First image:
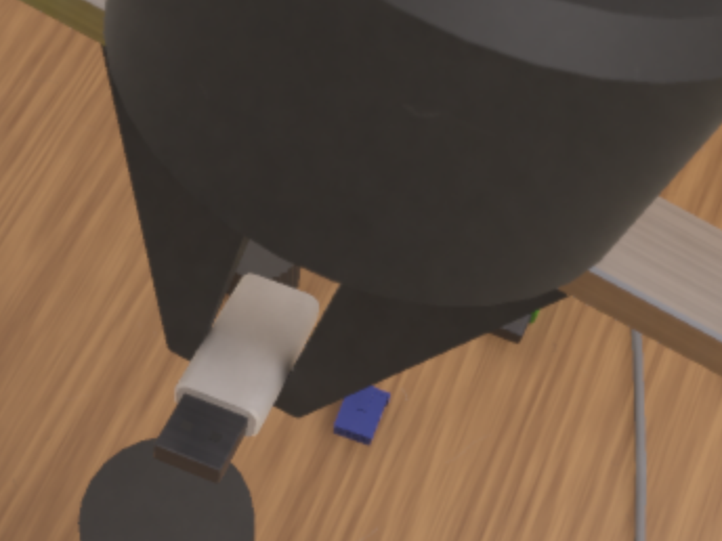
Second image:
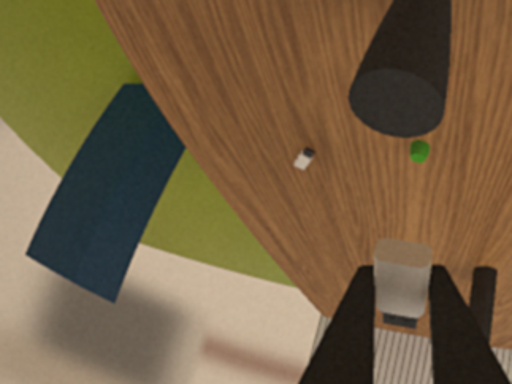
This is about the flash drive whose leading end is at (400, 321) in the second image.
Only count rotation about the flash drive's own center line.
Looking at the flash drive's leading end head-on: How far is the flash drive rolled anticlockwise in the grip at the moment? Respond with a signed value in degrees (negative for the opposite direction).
12
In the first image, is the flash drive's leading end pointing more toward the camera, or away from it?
toward
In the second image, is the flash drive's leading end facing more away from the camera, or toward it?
away
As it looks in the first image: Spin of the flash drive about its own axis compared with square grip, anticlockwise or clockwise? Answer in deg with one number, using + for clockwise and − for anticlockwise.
-12
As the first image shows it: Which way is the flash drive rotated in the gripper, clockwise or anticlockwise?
anticlockwise
